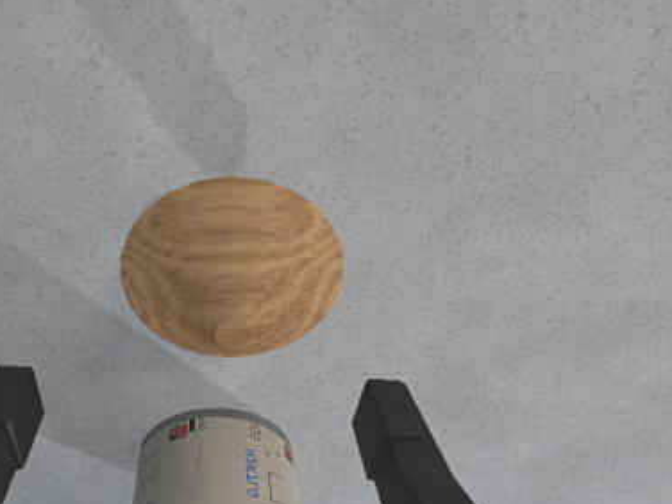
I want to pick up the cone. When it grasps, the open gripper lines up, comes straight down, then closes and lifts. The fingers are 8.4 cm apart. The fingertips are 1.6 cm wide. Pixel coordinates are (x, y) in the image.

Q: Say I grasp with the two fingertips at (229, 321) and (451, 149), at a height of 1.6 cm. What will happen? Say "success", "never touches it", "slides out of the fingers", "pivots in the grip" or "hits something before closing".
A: hits something before closing
